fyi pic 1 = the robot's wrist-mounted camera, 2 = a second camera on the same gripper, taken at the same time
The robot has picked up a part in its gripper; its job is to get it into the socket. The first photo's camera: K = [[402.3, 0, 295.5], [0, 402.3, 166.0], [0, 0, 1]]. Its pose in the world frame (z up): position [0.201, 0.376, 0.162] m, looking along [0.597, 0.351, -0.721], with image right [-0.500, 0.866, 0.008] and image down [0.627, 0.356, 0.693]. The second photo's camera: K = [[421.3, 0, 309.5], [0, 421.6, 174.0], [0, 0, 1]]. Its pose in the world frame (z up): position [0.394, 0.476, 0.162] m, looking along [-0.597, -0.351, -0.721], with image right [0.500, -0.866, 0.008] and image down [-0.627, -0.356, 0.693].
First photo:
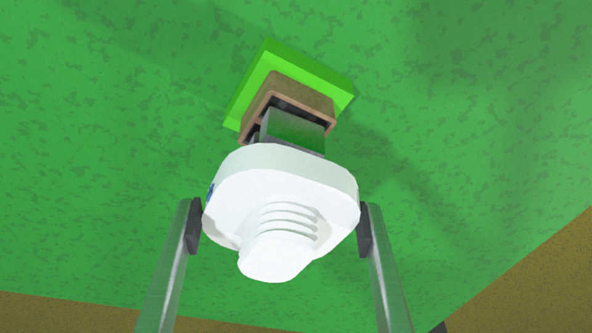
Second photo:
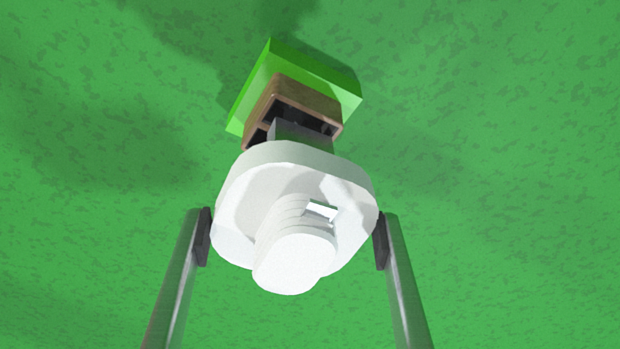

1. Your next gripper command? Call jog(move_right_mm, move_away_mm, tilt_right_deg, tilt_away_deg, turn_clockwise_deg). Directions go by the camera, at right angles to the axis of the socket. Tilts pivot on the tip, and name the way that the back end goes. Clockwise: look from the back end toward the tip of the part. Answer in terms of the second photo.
jog(-0.4, -2.1, -2, 4, 4)
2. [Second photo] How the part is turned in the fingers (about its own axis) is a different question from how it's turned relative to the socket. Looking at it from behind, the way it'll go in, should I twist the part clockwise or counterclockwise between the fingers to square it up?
counterclockwise
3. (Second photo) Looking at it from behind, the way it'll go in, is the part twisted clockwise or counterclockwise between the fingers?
clockwise
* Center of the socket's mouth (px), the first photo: (286, 133)
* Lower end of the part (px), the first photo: (285, 134)
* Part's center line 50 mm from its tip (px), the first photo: (277, 238)
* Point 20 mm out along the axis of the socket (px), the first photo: (285, 165)
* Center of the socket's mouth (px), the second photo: (291, 138)
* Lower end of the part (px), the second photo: (291, 148)
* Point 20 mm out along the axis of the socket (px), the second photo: (289, 172)
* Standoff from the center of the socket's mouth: 3.9 mm
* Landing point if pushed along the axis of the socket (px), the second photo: (291, 142)
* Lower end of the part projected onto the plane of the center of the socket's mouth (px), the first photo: (285, 129)
